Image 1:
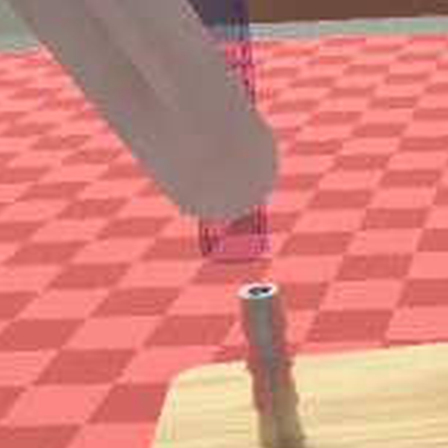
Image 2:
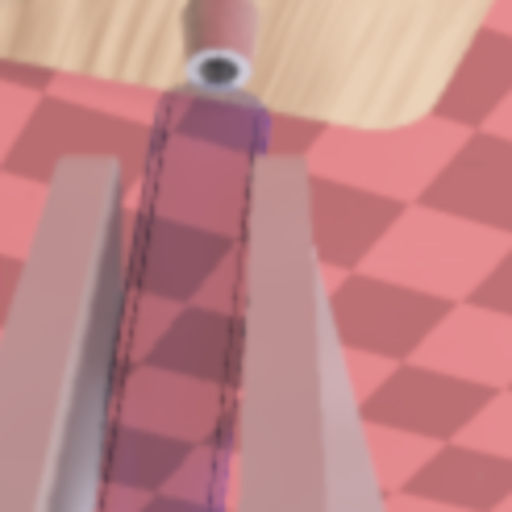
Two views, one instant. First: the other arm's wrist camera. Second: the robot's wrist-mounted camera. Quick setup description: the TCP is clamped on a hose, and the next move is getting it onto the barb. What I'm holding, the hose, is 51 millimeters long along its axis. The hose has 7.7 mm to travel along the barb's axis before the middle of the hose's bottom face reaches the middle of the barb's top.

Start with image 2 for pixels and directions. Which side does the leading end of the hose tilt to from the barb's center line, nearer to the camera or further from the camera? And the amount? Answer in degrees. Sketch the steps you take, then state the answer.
Leading end at [213, 114]
30 mm back along its center line: [169, 409]
If it were straight, that would be at [202, 403]
The difference has a component of 8.4 px further from the camera
At about 6.46 px/mm, that's 8.4 / 6.46 = 1.3 mm
Its back end leans asin(1.3 / 30) = 2° that way, so its leading end points nearer to the camera
Final answer: Nearer, 2 degrees

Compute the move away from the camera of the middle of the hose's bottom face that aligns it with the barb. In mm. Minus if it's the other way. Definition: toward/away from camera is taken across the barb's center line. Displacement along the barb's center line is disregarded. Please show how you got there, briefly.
Image 2: leading end at [213, 114], barb at [218, 70]
Image 1: leading end at [235, 250], barb at [258, 290]
Let g be the gap along the axis, d the offset away from image 2's camera, and s the offset to the right in image 2
s ≈ -0.4 mm
In image 2 it looks 4.0 mm out along the axis: 0.76 g + 0.65 d = 4.0
In image 1 it looks -2.7 mm across the axis (right is positive): 0.99 d - 0.12 s = -2.7
Solving: g = 7.6 mm, d = -2.8 mm
Final answer: 2.8

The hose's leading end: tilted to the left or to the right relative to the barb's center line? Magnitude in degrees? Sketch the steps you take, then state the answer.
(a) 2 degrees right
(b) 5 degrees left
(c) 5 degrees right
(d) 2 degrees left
Leading end at [213, 114]
30 mm back along its center line: [169, 409]
If it were straight, that would be at [202, 403]
The difference has a component of 32.2 px to the left
At about 12.31 px/mm, that's 32.2 / 12.31 = 2.6 mm
Its back end leans asin(2.6 / 30) = 5° that way, so its leading end points to the right
Final answer: c
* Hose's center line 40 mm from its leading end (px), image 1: [210, 4]
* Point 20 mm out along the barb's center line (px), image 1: [240, 174]
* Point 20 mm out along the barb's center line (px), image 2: [212, 242]
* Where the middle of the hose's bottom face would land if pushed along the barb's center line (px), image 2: [215, 51]
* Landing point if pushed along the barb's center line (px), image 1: [242, 294]

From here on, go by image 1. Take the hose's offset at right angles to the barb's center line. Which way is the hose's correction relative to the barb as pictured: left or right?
Right
